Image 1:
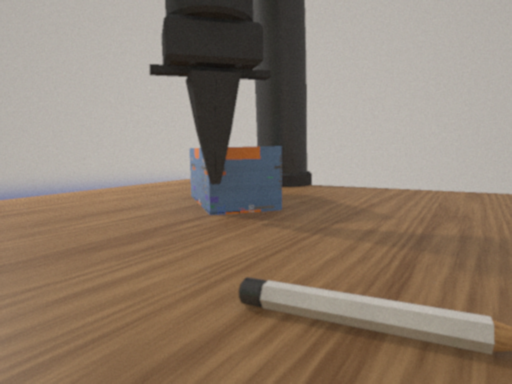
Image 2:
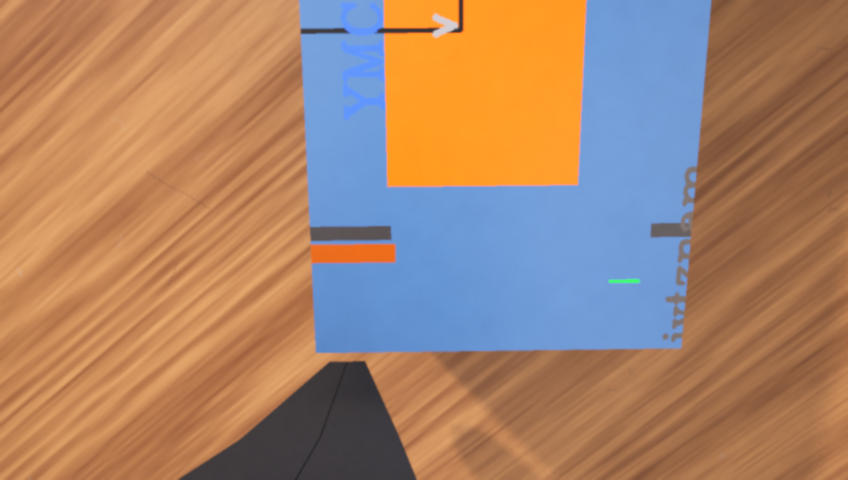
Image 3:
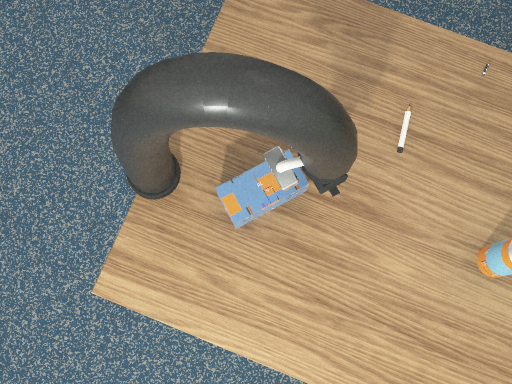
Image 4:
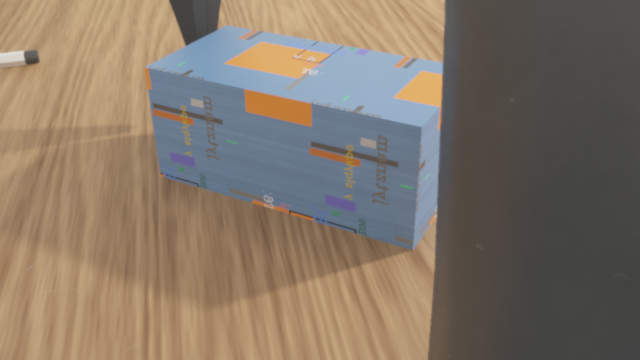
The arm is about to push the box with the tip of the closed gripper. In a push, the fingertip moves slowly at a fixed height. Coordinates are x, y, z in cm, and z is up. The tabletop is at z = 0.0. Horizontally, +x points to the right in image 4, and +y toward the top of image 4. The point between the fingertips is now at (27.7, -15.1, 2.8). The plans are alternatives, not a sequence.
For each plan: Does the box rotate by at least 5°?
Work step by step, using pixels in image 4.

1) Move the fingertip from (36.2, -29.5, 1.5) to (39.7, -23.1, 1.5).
Center of mass: (309, 125)
Path: (373, 243) to (437, 162)
Looking along the push, its line passes 5.9 cm right of the center of mass.
Pushing on the right turns it counterclockwise.
Answer: Yes

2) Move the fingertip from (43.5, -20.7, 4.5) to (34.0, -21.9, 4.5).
Center of mass: (309, 125)
Path: (516, 82) to (316, 94)
Looking along the push, its line passes 0.1 cm left of the center of mass.
The fingertip meets that side 55° from head-on, so it slides along it, and the force ends up left of the center of mass.
That turns it clockwise.
Answer: Yes

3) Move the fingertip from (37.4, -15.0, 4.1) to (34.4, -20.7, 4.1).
Center of mass: (309, 125)
Path: (378, 50) to (324, 93)
Looking along the push, its line passes 0.1 cm left of the center of mass.
That leaves almost no lever to turn it.
Answer: No

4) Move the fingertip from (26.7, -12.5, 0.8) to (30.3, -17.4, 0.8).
Center of mass: (309, 125)
Path: (198, 88) to (249, 124)
Looking along the push, its line passes 0.2 cm right of the center of mass.
That leaves almost no lever to turn it.
Answer: No

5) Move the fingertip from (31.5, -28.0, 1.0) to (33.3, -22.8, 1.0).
Center of mass: (309, 125)
Path: (257, 234) to (302, 170)
The line of the push goes through the center of mass.
That leaves almost no lever to turn it.
Answer: No

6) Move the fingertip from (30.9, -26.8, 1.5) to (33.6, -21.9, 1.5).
Center of mass: (309, 125)
Path: (245, 207) to (308, 150)
The line of the push goes through the center of mass.
That leaves almost no lever to turn it.
Answer: No
